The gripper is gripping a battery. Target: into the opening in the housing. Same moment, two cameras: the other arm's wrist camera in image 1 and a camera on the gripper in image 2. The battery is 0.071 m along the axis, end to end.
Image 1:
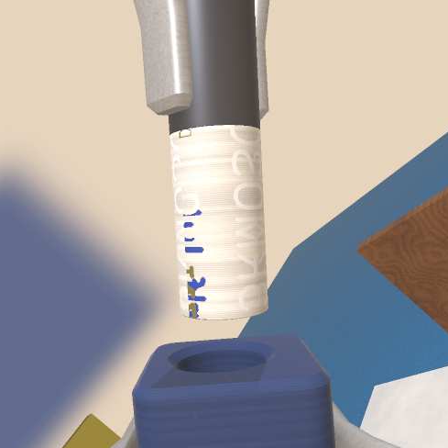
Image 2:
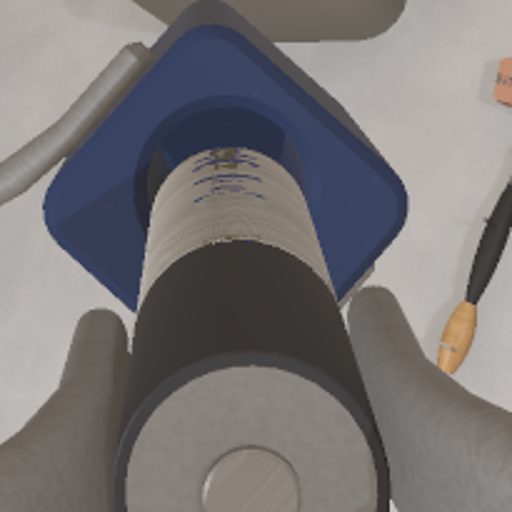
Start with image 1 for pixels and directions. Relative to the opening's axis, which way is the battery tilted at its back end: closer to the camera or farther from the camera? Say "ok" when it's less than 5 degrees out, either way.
ok

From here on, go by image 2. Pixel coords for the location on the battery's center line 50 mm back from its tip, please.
(242,382)

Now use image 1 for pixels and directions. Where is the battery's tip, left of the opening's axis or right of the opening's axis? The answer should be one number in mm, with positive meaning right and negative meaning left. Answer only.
1.7

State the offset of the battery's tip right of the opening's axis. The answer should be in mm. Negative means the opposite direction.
1.7

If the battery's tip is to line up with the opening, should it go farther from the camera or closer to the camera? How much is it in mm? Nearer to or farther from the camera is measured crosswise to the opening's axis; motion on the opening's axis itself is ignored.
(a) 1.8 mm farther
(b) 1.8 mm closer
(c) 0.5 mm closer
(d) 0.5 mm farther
a

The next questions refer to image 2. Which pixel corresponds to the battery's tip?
(229,225)

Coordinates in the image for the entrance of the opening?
(227,189)

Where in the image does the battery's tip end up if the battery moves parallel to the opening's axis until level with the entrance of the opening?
(228,206)

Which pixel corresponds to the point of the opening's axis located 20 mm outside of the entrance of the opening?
(230,222)

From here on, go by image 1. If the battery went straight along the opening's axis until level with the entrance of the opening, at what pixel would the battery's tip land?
(228,356)

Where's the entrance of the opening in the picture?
(220,354)

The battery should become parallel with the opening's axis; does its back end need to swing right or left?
Left

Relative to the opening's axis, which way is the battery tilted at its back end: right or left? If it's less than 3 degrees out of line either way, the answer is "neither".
neither

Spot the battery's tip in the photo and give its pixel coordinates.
(224,310)

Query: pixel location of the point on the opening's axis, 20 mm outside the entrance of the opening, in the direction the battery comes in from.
(213,273)

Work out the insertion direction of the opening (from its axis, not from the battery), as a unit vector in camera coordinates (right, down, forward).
[0.09, 0.99, 0.06]

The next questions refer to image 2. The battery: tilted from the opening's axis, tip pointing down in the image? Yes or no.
No
